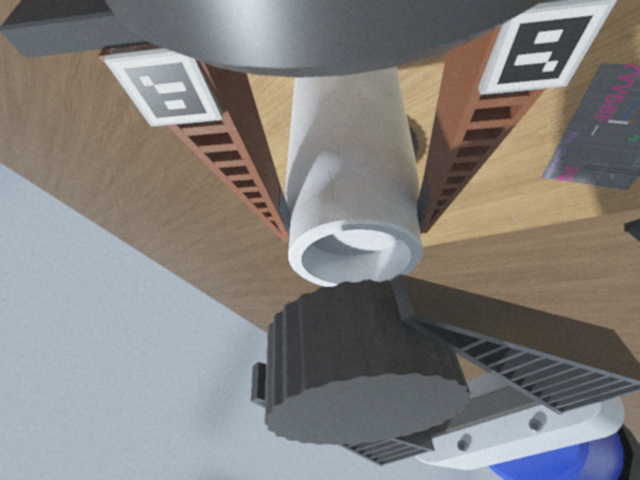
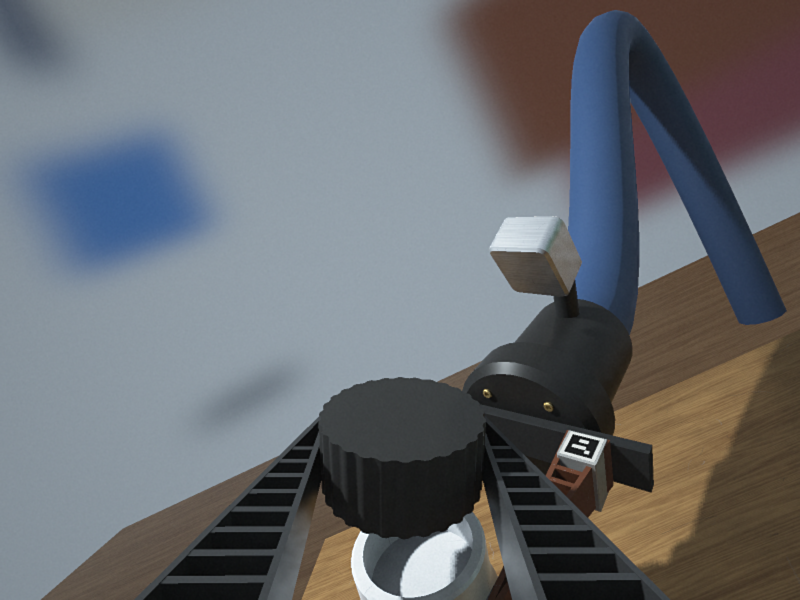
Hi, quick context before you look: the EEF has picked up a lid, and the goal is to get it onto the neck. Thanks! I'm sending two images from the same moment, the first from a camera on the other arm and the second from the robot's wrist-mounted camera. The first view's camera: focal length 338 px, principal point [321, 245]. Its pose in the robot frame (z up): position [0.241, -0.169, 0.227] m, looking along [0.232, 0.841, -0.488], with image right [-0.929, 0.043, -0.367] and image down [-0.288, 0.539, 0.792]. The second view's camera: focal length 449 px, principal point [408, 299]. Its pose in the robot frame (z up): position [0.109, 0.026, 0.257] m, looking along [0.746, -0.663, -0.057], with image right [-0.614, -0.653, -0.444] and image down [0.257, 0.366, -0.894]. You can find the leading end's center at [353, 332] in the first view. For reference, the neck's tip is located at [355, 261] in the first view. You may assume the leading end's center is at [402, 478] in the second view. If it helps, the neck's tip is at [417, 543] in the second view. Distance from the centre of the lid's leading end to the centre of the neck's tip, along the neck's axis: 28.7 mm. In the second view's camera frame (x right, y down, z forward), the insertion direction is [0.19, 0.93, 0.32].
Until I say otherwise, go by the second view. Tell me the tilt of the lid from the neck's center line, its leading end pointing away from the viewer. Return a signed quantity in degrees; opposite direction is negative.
-2
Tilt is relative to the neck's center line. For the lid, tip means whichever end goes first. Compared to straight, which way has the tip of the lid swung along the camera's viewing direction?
Toward the camera
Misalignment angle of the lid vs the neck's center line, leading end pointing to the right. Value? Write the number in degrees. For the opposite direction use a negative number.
-12
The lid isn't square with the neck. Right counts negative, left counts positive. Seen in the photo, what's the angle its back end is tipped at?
-12°
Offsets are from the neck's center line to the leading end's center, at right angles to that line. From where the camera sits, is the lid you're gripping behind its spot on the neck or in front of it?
Behind
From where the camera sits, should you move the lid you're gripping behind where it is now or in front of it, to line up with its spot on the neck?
In front
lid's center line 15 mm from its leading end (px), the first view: [360, 376]
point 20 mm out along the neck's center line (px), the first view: [357, 310]
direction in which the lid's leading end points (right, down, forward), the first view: [-0.08, -0.72, 0.69]
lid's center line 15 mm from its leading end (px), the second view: [402, 441]
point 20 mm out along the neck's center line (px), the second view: [406, 502]
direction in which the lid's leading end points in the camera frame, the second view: [-0.01, 0.97, 0.26]
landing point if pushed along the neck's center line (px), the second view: [416, 537]
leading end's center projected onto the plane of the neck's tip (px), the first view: [350, 258]
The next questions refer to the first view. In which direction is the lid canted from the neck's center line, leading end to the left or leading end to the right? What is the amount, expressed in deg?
6 degrees left
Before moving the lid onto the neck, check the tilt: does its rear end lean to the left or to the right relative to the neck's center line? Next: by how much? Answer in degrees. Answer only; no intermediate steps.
6 degrees right
